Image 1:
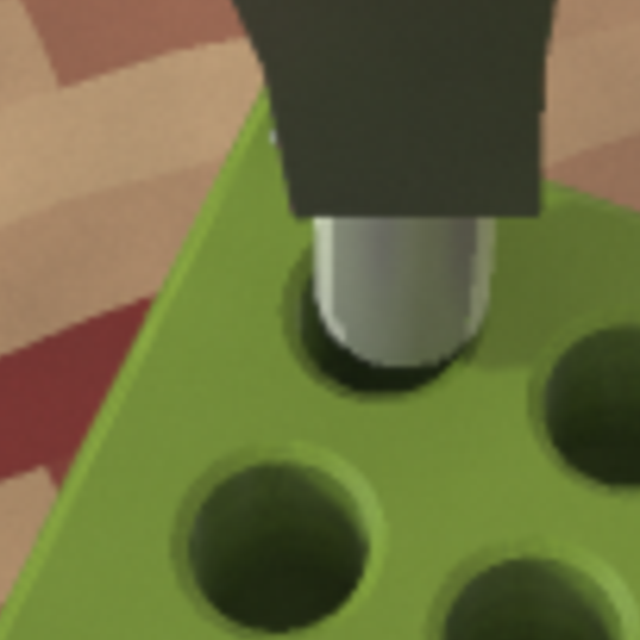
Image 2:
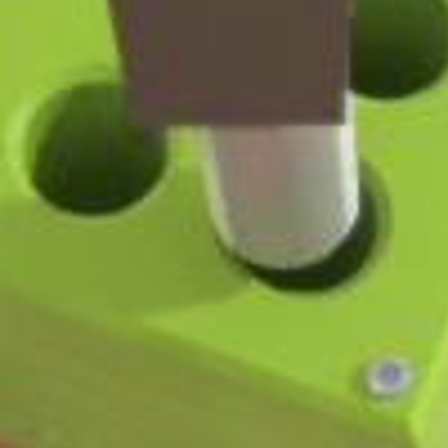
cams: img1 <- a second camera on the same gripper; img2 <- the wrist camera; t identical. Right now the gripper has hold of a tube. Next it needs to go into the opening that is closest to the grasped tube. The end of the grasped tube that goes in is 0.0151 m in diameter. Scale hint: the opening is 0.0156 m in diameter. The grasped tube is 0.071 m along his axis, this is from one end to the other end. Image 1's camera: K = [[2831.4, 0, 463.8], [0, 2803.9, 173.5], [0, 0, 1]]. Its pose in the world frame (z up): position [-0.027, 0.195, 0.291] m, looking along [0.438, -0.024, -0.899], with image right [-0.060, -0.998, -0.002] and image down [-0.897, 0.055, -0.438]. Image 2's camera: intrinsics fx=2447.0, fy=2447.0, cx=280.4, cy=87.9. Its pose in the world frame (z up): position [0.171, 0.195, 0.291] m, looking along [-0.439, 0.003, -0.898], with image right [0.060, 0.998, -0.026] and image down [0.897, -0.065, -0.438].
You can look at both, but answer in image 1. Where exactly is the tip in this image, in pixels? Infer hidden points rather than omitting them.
x=402, y=292

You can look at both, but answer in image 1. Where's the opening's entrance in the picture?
x=384, y=308

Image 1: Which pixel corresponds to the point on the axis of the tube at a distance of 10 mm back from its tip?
x=404, y=246

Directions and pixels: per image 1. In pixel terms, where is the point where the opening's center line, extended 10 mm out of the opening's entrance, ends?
x=381, y=263

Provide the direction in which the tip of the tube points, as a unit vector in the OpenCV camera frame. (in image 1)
[-0.03, 0.43, 0.90]

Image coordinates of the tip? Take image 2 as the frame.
x=285, y=202

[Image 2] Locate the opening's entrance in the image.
x=302, y=218

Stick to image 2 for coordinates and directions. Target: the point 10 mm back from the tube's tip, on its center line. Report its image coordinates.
x=278, y=161

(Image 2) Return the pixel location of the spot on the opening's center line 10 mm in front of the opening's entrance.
x=300, y=178

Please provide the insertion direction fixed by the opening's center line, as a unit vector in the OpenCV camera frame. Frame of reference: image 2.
[0.03, 0.44, 0.90]

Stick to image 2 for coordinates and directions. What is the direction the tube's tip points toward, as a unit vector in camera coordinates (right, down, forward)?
[0.06, 0.45, 0.89]

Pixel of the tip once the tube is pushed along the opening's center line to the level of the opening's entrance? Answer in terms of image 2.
x=285, y=217

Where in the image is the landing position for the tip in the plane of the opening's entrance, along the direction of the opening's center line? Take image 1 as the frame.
x=403, y=309
